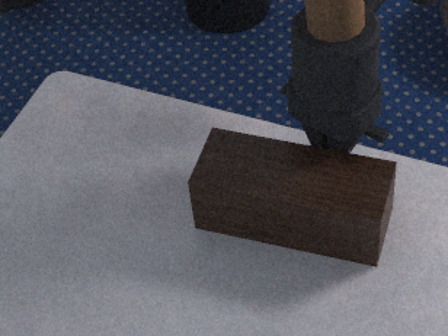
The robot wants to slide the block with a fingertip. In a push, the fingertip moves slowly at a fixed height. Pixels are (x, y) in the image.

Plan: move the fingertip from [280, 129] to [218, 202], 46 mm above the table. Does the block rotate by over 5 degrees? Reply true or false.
true
